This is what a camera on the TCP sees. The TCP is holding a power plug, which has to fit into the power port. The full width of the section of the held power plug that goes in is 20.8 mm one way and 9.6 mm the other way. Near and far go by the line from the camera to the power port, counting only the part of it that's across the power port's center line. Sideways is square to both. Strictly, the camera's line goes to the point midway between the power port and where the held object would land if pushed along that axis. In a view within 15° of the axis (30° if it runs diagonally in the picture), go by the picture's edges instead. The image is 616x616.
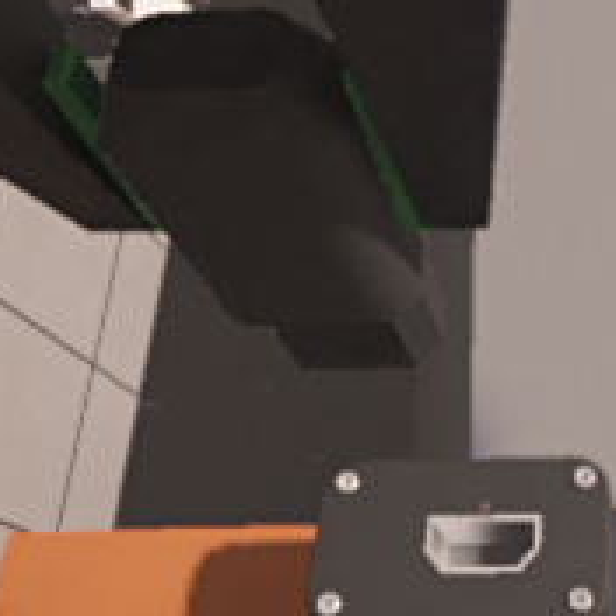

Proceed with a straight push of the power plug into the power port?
Yes. It's lined up and straight, so slide it straight in.
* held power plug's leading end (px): x=364, y=337
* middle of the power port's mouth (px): x=482, y=543
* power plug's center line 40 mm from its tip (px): x=239, y=116
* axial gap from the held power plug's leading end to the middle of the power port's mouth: 79.5 mm
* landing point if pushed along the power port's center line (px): x=482, y=542
